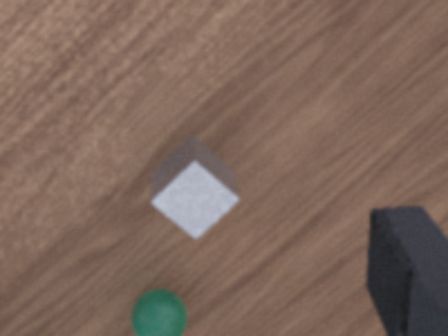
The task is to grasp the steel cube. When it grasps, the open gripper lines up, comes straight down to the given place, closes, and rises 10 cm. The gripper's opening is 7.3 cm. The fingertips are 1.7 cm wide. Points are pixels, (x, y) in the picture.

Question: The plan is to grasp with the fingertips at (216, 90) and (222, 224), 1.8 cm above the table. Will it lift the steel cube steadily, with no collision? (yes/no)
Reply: no
